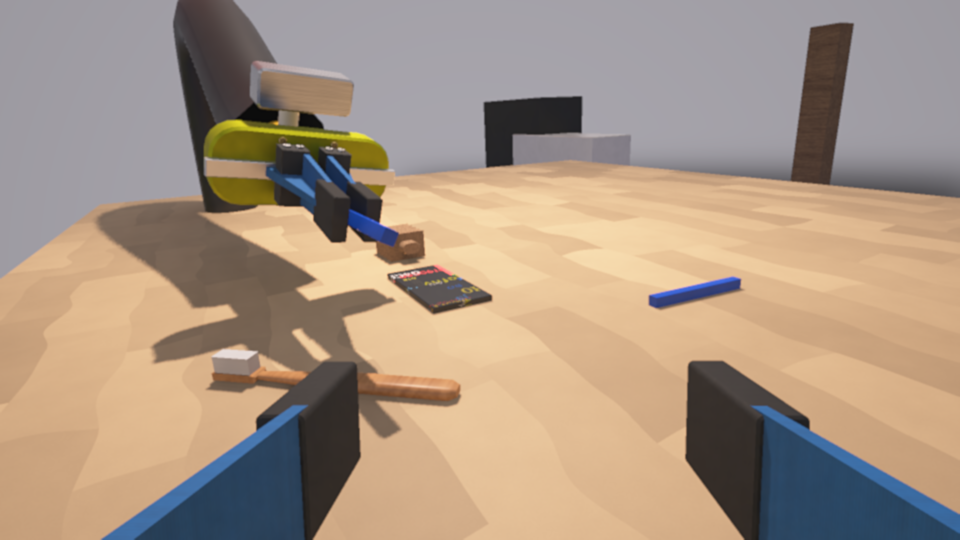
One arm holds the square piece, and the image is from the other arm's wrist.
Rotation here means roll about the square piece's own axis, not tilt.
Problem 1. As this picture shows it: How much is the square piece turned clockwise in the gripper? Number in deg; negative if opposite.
20

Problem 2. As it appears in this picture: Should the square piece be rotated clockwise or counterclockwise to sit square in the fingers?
counterclockwise

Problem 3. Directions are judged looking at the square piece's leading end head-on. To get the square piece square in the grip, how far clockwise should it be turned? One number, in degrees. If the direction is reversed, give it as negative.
-20
